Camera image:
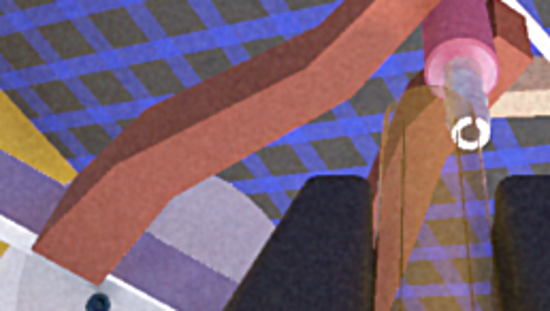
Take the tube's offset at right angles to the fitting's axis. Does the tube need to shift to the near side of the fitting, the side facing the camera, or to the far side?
far

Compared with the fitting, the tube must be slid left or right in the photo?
Right

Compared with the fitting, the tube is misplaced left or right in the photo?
Left
